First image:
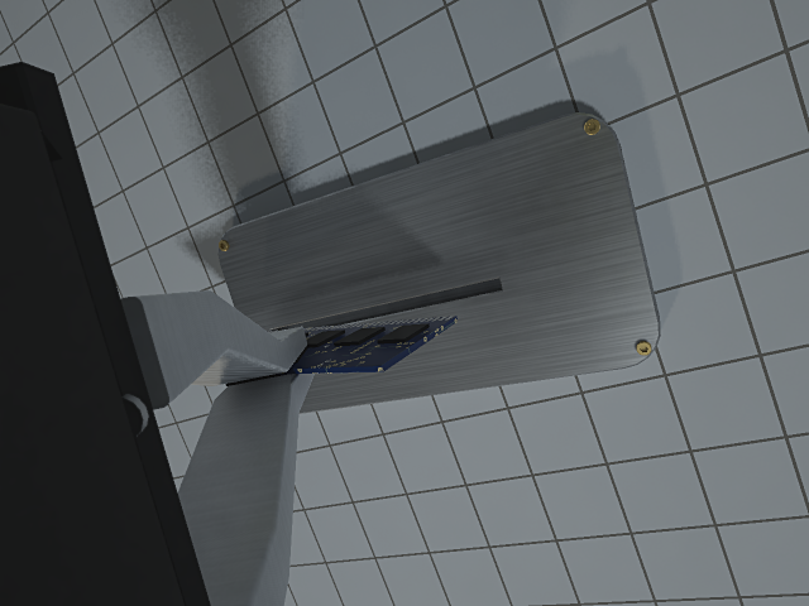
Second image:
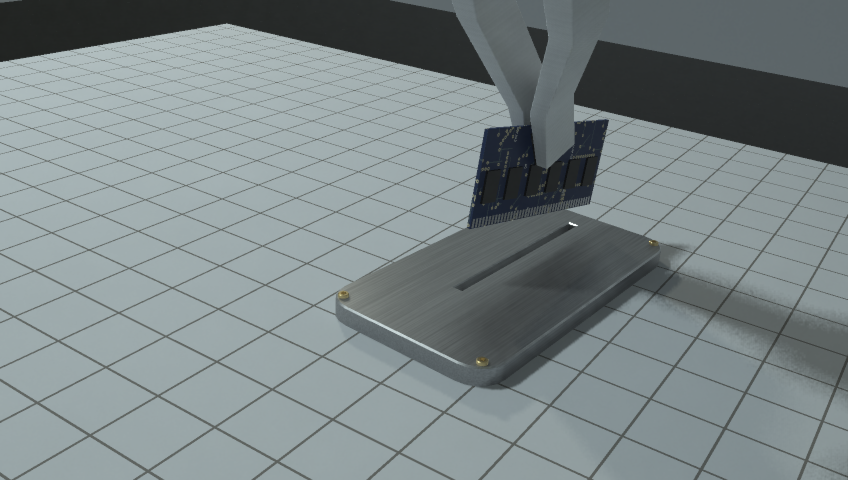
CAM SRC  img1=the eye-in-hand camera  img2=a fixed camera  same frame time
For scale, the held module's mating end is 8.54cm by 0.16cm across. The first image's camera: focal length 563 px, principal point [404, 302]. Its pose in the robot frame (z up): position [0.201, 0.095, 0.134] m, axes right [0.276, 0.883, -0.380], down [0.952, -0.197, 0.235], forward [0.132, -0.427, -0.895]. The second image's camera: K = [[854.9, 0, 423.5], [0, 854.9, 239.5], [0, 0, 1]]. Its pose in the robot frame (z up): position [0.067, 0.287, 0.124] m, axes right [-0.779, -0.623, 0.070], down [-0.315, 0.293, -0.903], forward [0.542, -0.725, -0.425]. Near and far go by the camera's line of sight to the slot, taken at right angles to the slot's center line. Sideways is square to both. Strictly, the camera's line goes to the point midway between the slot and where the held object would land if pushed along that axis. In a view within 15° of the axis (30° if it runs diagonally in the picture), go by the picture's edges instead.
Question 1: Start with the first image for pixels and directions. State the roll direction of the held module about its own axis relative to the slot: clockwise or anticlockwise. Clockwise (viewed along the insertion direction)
clockwise
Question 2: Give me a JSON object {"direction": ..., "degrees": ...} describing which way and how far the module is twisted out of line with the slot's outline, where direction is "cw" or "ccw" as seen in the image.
{"direction": "cw", "degrees": 5}
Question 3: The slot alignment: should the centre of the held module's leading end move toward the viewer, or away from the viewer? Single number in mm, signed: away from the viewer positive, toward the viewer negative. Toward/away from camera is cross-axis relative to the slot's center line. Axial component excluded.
-6.1
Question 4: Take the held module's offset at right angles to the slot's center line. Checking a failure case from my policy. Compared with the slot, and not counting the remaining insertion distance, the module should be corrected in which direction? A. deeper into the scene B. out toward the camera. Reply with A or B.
B
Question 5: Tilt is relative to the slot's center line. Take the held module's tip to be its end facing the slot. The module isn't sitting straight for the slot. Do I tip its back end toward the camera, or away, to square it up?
Toward
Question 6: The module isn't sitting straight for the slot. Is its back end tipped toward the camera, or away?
Away
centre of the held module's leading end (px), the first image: [336, 327]
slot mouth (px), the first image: [374, 312]
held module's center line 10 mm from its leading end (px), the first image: [316, 337]
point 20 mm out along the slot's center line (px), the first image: [346, 328]
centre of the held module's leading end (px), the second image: [533, 215]
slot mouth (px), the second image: [520, 253]
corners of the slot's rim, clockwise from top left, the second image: [454, 286], [569, 222], [576, 225], [462, 290]
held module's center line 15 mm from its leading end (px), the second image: [540, 180]
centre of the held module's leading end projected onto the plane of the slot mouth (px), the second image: [528, 249]
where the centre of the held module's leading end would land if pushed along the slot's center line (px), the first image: [358, 315]
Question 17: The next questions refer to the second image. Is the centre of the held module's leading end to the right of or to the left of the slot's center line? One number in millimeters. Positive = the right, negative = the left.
+3.2
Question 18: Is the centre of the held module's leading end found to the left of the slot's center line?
no
